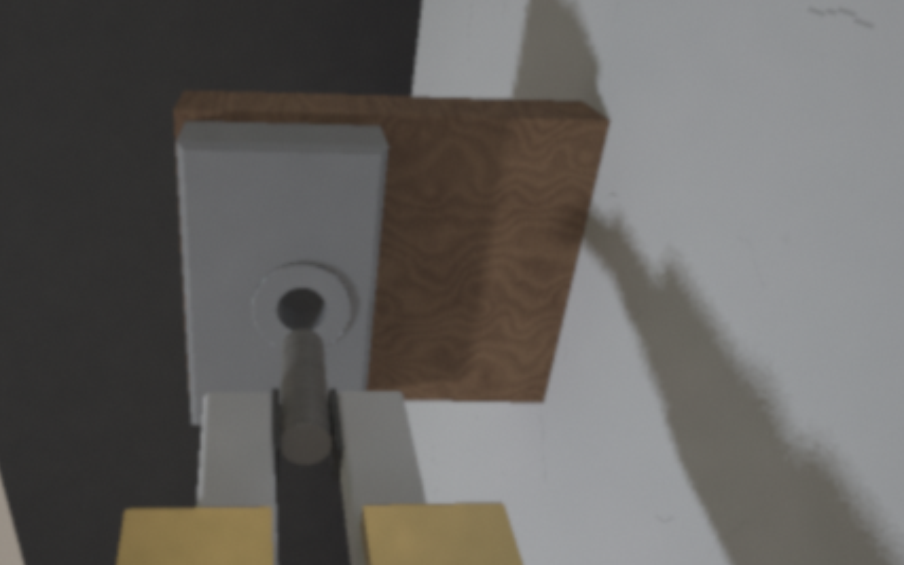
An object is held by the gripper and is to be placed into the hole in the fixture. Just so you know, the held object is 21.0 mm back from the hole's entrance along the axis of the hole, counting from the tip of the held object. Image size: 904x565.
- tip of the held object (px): [302, 347]
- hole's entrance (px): [301, 310]
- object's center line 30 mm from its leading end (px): [304, 422]
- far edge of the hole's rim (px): [302, 332]
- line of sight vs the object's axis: 30°
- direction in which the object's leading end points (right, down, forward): [0.00, -0.52, 0.86]
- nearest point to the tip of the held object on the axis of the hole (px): [302, 351]
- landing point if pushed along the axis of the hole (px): [301, 306]
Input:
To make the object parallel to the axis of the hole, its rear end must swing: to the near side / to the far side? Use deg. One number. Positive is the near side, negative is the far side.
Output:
0
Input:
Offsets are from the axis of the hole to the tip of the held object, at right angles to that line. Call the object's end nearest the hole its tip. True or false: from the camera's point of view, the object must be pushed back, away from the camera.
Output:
True
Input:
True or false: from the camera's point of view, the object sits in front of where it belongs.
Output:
True
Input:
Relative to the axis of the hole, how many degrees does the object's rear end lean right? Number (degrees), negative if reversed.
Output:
0
